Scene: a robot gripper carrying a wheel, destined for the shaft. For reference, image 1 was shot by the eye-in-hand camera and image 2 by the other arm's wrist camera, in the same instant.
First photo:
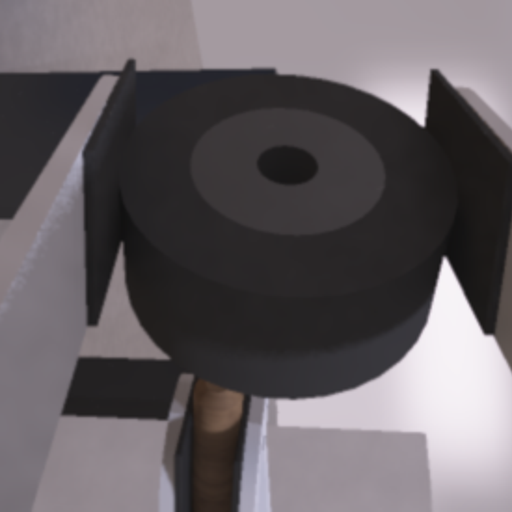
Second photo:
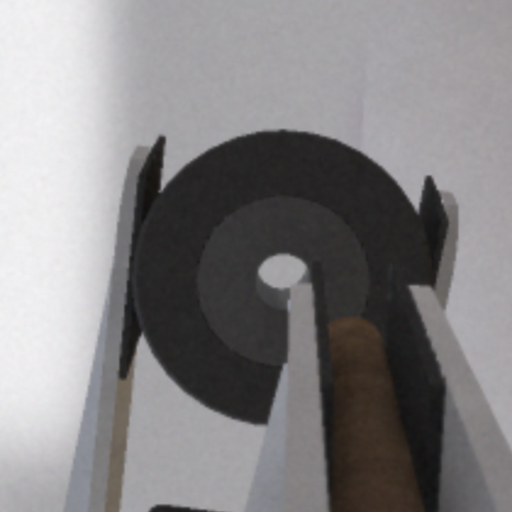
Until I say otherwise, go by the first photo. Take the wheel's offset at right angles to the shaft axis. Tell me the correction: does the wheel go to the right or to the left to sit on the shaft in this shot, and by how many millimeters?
To the left, 8.5 millimeters
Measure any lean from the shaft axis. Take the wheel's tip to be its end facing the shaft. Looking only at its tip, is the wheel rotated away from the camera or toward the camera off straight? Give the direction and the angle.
Away from the camera, 9°
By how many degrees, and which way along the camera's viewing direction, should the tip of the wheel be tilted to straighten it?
9° toward the camera
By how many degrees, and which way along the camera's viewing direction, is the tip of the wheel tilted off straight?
9° away from the camera
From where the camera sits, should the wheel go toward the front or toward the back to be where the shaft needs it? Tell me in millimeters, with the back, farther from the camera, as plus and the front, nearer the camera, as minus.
+1.0 mm
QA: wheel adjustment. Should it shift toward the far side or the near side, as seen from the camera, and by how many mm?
Far side, 1.0 mm
